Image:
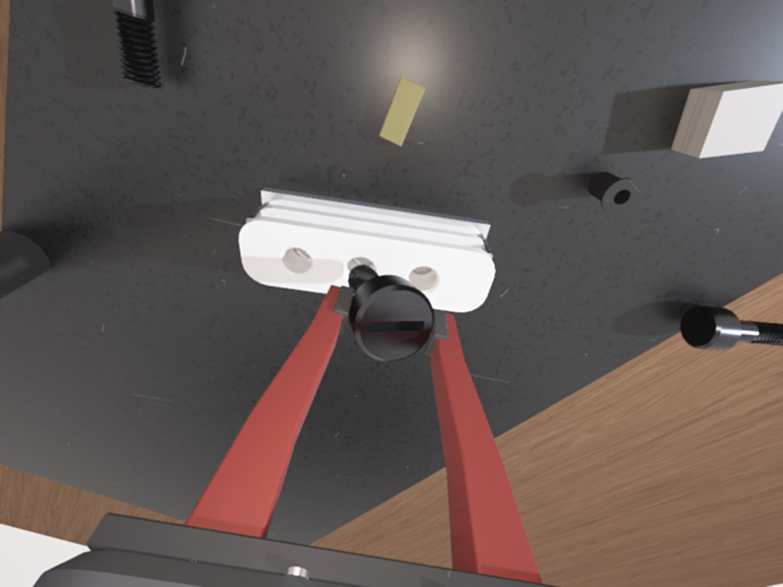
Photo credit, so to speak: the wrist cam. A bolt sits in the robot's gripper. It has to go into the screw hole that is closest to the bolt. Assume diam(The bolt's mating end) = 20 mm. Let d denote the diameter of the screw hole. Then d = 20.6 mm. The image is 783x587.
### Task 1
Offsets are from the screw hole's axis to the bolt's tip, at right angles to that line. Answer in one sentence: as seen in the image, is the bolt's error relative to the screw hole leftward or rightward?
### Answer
Its error is rightward.
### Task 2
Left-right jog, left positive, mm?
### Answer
3 mm
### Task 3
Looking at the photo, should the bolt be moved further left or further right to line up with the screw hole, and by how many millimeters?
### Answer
Further left, 3 mm
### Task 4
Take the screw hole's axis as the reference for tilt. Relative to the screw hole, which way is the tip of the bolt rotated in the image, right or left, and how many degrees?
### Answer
Left, 14.9 degrees
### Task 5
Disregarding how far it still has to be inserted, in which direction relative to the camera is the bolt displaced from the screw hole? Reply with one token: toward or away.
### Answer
toward
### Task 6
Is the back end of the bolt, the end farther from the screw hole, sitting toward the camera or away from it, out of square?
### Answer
Toward the camera
